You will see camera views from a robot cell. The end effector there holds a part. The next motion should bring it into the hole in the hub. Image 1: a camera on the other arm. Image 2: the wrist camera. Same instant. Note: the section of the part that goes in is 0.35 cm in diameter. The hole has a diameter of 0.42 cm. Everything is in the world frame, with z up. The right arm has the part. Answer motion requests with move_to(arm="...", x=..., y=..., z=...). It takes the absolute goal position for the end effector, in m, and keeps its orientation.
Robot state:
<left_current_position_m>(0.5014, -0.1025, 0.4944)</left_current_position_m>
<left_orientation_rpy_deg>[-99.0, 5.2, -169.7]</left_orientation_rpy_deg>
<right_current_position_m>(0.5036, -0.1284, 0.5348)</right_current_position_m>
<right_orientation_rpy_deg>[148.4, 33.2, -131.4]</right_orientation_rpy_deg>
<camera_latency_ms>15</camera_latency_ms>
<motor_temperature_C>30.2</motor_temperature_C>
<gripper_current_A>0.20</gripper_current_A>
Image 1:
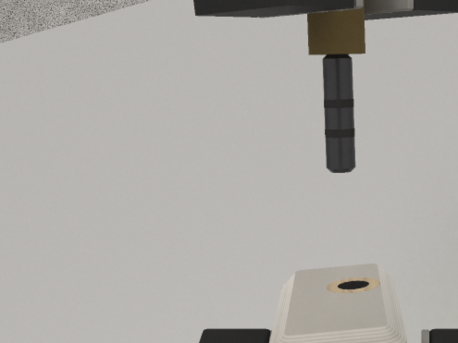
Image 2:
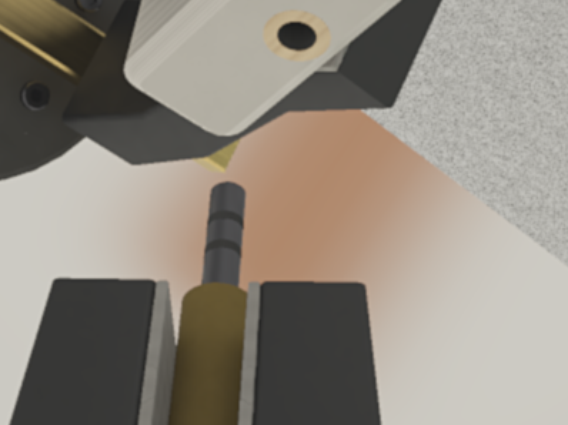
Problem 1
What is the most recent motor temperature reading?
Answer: 30.2 C

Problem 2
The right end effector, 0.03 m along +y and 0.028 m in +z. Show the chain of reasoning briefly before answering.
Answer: Now at (0.5036, -0.1284, 0.5348)
Move by (0.0000, 0.0300, 0.0280)
x: 0.5036 + 0.0000 = 0.5036
y: -0.1284 + 0.0300 = -0.0984
z: 0.5348 + 0.0280 = 0.5628
=> move_to(arm="right", x=0.5036, y=-0.0984, z=0.5628)
